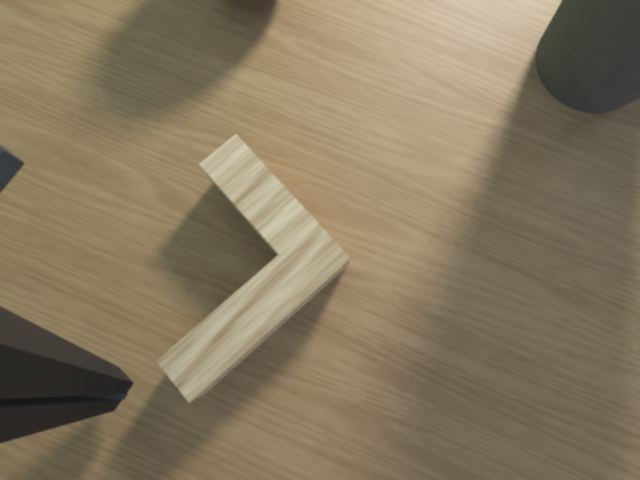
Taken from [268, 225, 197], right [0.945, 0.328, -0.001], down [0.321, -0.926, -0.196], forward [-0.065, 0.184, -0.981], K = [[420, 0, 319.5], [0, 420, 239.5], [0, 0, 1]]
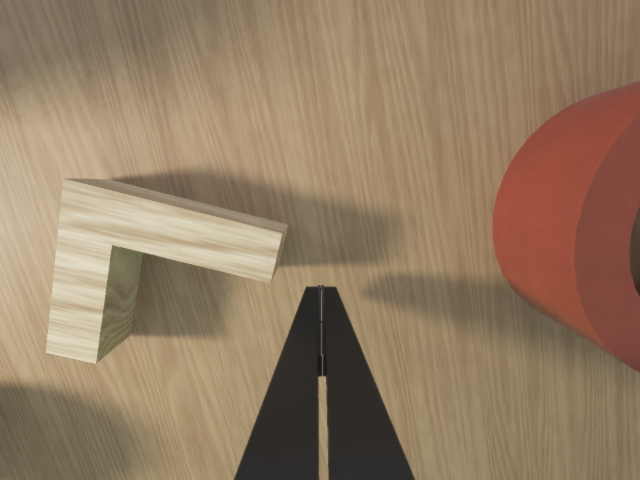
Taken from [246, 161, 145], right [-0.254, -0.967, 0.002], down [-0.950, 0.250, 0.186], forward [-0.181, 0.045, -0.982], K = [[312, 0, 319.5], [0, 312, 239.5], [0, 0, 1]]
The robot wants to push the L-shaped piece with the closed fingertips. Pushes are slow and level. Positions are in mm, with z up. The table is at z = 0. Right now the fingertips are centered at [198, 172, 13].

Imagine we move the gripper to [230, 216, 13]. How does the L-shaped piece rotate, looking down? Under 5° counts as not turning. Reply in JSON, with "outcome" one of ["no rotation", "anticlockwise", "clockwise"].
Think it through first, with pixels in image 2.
The push goes from [321, 294] to [206, 251].
In image 2, it goes mostly left.
The center of mass is at [150, 252].
The push's line passes above the center of mass.
Pushing left, above the center of mass, turns it counterclockwise.
Answer: {"outcome": "anticlockwise"}

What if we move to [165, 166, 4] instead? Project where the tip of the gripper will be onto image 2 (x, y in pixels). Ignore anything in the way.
[350, 346]
